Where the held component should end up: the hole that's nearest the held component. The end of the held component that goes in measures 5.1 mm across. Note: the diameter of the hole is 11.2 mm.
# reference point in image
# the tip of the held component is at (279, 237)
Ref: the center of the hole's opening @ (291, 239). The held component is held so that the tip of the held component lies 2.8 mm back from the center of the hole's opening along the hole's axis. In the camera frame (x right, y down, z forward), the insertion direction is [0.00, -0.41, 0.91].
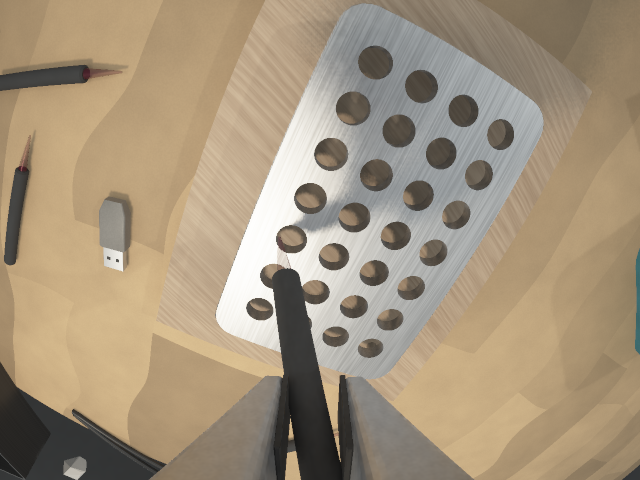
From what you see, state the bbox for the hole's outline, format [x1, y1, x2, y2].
[275, 225, 307, 253]

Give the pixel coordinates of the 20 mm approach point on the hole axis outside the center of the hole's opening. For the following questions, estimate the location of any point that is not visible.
(286, 266)

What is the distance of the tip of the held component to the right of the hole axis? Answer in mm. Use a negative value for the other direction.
-4.3

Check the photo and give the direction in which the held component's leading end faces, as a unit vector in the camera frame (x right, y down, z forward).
[-0.18, -0.60, 0.78]

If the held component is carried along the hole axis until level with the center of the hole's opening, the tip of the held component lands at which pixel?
(280, 234)

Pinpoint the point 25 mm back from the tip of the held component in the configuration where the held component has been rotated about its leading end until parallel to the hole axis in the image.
(270, 273)

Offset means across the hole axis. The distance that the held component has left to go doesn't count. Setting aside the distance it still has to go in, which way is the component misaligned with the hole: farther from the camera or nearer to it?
Nearer

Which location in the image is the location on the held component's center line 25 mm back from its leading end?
(287, 288)

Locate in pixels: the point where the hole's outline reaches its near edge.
(294, 225)

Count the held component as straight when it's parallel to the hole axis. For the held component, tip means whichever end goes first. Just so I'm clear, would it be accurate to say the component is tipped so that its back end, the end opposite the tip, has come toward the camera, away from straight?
No

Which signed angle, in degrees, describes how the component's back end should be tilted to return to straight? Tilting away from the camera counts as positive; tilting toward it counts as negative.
-11°

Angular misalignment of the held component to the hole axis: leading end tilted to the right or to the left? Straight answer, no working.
left
